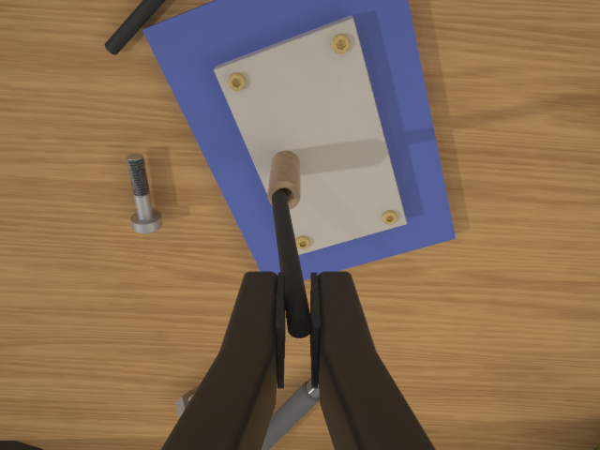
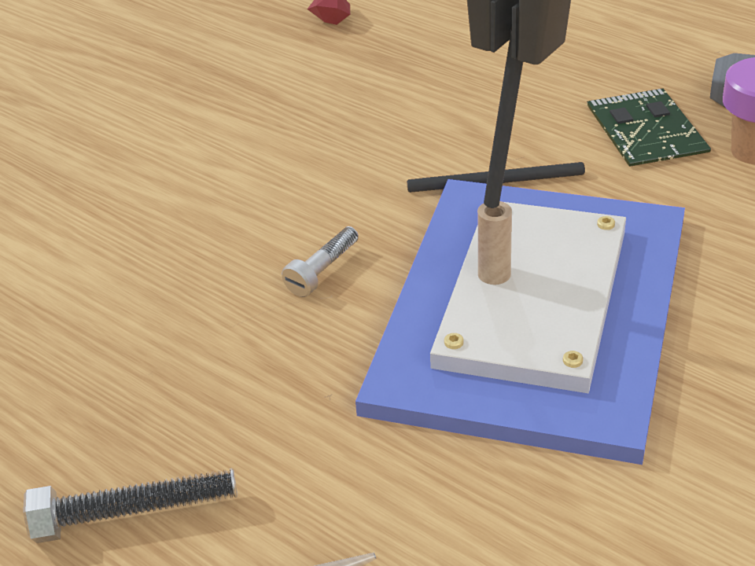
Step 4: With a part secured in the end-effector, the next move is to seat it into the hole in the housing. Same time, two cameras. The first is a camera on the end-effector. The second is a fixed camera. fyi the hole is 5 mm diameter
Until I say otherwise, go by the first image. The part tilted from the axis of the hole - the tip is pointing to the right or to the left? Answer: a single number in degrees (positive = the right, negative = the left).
-5

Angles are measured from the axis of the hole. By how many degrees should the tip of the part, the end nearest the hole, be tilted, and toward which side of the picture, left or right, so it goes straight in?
5° to the right

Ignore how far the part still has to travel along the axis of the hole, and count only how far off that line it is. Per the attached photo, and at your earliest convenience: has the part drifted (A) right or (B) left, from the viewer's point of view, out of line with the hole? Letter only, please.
B

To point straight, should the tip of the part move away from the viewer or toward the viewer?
toward

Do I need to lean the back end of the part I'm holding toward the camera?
No.

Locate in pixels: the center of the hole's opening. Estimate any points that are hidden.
[284, 196]

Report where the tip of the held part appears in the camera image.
[278, 197]

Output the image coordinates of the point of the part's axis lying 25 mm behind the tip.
[285, 236]

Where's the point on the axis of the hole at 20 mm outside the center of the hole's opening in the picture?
[282, 232]

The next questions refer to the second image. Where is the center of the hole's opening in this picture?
[494, 210]

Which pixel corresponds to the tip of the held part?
[491, 204]

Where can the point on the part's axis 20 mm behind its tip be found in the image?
[500, 145]

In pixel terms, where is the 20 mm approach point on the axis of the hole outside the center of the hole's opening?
[495, 152]

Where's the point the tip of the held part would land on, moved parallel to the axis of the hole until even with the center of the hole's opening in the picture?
[491, 208]

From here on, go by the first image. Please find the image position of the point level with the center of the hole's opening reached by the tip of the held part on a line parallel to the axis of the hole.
[279, 195]
